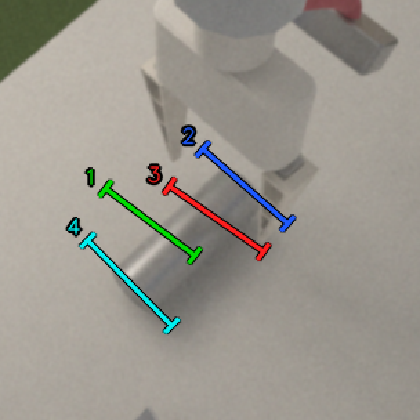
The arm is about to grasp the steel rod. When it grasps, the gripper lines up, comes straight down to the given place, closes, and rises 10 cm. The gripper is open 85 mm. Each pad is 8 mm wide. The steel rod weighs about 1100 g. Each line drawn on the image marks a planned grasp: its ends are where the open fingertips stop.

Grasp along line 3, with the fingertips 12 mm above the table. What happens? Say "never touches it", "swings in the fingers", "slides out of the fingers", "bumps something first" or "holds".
swings in the fingers
